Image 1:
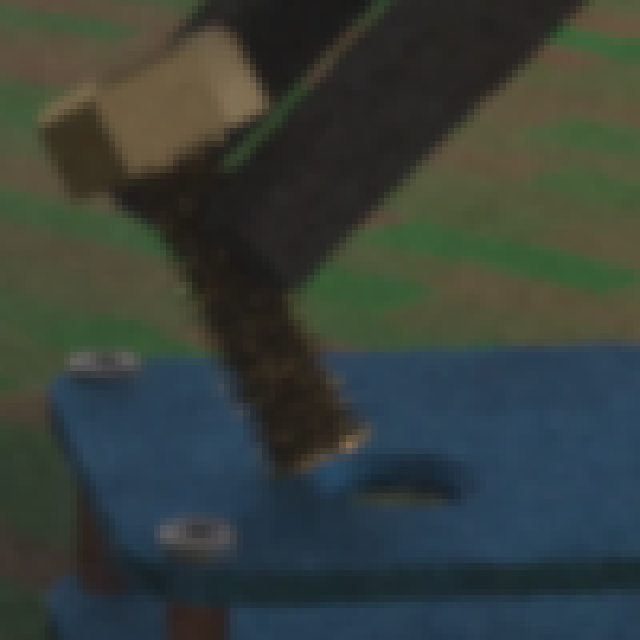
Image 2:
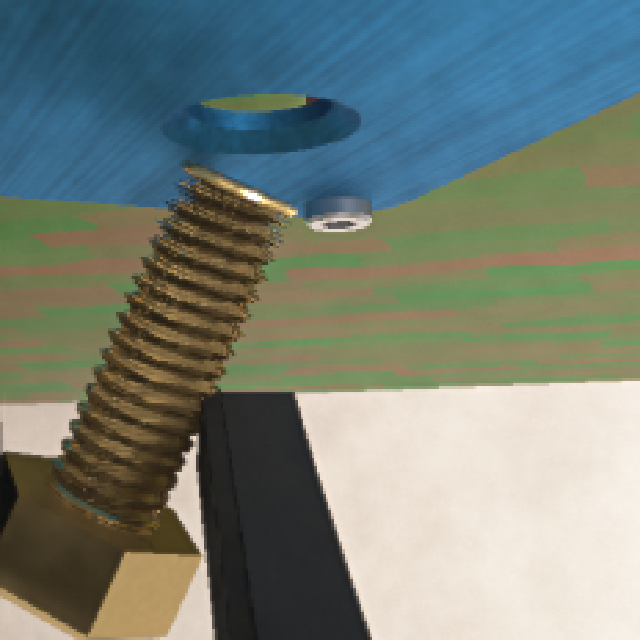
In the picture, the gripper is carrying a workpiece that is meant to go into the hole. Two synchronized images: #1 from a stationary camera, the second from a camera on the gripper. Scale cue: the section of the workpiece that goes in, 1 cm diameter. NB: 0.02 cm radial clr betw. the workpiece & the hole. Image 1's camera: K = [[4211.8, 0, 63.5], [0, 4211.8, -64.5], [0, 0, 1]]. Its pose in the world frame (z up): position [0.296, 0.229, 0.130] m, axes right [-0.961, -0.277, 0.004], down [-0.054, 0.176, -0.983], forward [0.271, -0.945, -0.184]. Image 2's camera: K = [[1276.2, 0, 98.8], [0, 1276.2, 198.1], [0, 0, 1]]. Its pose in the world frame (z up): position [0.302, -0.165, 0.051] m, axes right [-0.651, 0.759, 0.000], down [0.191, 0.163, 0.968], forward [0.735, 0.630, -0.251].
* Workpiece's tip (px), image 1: (320, 459)
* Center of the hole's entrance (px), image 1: (398, 479)
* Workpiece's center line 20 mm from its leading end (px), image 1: (211, 239)
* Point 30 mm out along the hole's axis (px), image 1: (405, 124)
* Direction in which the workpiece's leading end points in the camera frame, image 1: [0.44, 0.89, -0.07]
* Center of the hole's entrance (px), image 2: (260, 126)
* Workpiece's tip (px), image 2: (241, 183)
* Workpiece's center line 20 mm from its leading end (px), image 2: (139, 415)
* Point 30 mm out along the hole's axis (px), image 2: (274, 554)
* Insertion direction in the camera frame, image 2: [0.00, -0.97, 0.25]
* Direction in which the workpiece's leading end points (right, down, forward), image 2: [0.39, -0.92, -0.08]
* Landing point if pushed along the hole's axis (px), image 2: (240, 153)
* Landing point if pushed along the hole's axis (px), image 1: (320, 487)

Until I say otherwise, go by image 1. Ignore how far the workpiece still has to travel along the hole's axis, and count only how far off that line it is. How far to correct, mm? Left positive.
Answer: -6.4 mm

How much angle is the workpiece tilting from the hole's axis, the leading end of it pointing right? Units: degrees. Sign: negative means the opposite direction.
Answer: 27

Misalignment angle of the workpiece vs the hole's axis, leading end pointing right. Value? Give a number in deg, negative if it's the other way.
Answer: 27

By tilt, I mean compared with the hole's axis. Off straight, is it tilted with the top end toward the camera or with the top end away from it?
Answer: Top away

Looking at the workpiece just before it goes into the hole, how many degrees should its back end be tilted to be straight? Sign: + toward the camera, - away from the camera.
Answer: +13°

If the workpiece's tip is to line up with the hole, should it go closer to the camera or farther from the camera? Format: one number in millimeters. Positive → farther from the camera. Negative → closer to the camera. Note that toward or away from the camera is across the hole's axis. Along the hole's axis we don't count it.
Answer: 2.7

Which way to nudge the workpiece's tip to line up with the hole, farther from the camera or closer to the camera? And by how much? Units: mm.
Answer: 2.7 mm farther

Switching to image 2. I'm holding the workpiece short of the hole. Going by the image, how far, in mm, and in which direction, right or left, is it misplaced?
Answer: 1.6 mm, left
